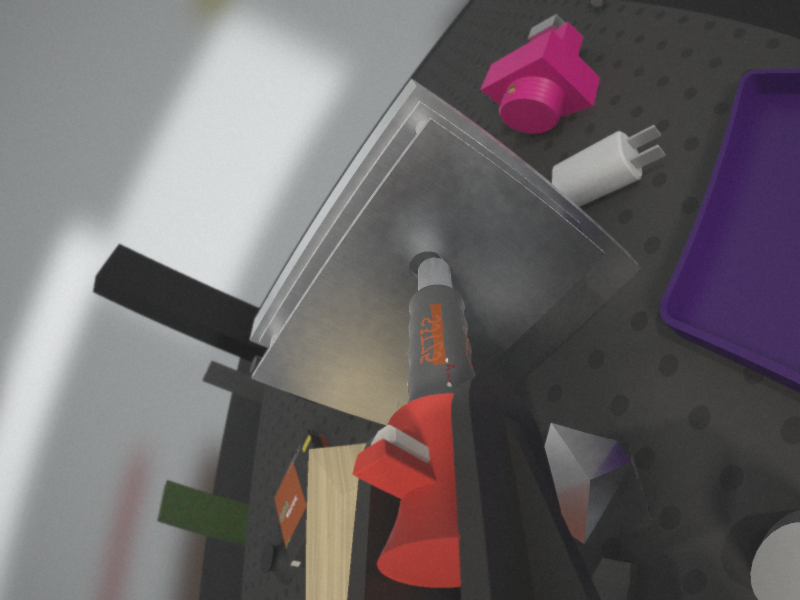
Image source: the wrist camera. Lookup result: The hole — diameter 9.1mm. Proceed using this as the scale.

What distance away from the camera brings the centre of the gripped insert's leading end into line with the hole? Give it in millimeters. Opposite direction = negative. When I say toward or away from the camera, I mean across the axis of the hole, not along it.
-1
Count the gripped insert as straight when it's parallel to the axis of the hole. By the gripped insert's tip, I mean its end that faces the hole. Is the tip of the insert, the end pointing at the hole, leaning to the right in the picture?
Yes
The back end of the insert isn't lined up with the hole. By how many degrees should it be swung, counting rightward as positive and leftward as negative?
+5°
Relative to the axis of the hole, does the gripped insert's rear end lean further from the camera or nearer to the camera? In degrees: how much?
7° nearer
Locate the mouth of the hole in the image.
(426, 266)
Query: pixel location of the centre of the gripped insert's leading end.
(434, 271)
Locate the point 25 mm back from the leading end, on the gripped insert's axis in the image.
(437, 326)
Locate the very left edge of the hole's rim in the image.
(410, 270)
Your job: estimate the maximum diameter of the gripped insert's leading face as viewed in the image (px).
31
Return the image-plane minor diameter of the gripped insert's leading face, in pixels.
27
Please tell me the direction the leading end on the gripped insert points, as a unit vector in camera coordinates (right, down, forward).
[0.03, -0.55, 0.83]
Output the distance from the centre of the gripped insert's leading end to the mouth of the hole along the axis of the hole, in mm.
2
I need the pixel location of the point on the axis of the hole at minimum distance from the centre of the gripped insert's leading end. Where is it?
(427, 270)
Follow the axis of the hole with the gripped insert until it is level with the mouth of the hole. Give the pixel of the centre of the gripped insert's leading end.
(433, 267)
